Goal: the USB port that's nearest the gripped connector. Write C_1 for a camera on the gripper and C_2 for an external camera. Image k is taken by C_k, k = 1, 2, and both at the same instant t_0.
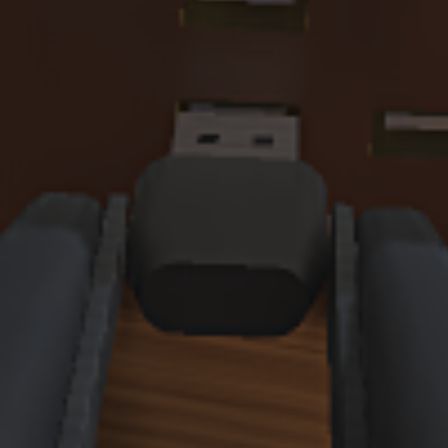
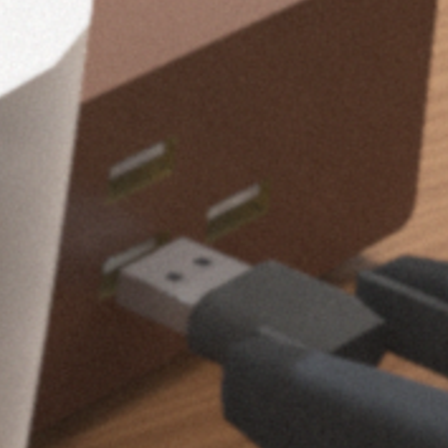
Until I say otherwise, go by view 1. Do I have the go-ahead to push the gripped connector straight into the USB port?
Yes. It's lined up and straight, so push it straight in.
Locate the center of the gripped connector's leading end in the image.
(236, 135)
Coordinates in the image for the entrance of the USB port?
(236, 126)
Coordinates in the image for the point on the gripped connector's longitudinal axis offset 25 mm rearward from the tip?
(226, 270)
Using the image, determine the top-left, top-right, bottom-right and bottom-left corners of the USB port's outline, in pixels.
(176, 99), (300, 105), (296, 153), (172, 147)
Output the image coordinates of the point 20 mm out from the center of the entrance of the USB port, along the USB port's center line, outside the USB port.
(230, 228)
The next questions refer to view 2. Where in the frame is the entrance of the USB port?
(134, 264)
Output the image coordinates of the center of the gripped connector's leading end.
(148, 269)
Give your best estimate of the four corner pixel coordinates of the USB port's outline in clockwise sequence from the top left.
(102, 263), (169, 228), (166, 265), (99, 301)
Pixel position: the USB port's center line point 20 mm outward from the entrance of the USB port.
(271, 324)
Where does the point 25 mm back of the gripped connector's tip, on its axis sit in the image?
(321, 345)
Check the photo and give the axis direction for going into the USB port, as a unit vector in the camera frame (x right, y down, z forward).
[-0.80, -0.32, 0.50]
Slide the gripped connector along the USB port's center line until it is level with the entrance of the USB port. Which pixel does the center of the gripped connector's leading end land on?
(134, 263)
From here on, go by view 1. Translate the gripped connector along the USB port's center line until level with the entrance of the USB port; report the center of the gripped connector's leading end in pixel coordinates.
(236, 125)
